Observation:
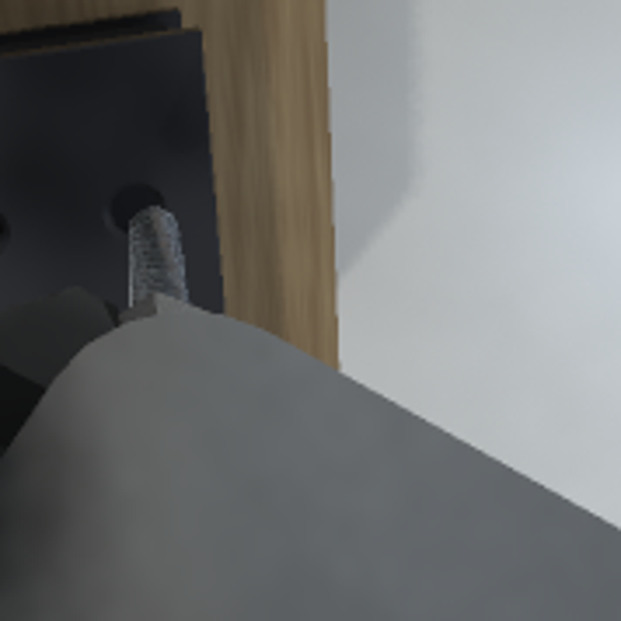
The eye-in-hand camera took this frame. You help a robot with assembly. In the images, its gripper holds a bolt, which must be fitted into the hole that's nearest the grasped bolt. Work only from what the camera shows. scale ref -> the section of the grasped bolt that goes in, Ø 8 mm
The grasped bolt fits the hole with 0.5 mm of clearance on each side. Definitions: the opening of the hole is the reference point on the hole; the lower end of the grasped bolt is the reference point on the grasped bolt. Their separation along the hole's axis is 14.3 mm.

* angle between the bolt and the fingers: 4 degrees

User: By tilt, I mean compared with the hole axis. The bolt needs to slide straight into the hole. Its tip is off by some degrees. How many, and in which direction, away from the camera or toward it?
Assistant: 2 degrees, away from the camera.

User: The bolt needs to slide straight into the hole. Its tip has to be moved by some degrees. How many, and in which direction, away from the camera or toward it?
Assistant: 2 degrees, toward the camera.

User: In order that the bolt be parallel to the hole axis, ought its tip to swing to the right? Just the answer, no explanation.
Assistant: no

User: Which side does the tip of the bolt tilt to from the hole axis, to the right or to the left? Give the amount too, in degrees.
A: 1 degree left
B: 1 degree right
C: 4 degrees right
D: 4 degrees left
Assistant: C
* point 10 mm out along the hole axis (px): [139, 233]
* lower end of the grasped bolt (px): [153, 229]
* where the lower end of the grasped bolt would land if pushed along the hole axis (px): [145, 200]
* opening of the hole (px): [134, 212]
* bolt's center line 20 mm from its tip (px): [157, 279]

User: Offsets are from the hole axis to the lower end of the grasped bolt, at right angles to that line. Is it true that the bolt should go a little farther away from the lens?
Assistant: Yes

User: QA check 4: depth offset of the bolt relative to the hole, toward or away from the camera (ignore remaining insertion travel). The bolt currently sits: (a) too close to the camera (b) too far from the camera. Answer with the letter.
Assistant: a
